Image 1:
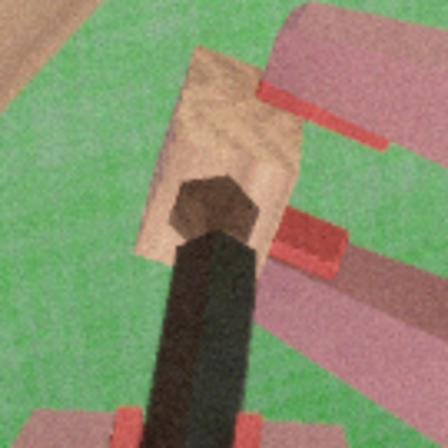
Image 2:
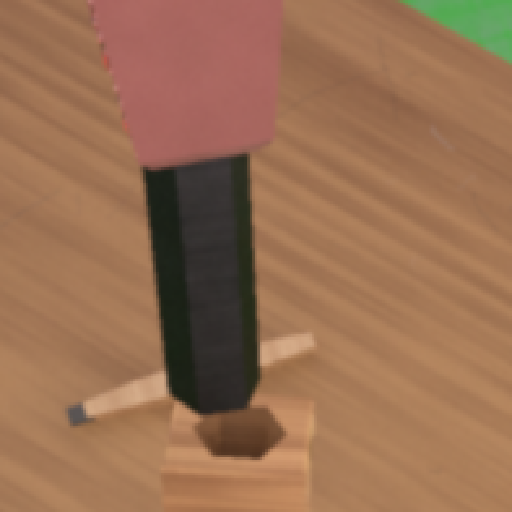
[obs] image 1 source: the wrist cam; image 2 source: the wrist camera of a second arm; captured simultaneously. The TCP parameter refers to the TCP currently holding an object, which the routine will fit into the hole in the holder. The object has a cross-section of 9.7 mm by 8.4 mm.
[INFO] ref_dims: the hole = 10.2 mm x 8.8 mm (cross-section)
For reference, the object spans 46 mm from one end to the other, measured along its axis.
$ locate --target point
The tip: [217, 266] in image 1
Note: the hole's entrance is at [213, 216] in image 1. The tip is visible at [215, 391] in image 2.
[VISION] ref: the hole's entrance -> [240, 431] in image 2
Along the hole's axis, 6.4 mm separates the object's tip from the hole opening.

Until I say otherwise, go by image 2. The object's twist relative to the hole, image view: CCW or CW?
CCW

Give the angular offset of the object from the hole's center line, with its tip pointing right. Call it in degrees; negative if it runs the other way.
3

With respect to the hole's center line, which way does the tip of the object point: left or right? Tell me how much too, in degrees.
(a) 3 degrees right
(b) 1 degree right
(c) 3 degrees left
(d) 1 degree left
a

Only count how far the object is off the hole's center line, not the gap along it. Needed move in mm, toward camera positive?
-1.4 mm
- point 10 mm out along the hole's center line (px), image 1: [206, 257]
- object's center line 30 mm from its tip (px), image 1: [193, 426]
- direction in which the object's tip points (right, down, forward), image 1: [-0.01, -0.61, 0.79]
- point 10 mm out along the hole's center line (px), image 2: [239, 354]
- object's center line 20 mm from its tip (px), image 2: [200, 220]
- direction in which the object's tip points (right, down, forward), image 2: [-0.02, 0.68, 0.73]
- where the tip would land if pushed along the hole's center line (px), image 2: [216, 439]
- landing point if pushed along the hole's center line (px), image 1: [221, 240]

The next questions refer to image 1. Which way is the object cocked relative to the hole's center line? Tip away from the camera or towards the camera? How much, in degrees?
towards, 3 degrees

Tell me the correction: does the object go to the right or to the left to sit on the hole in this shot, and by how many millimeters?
To the left, 1.3 millimeters

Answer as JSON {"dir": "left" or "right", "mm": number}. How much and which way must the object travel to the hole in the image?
{"dir": "left", "mm": 1.3}
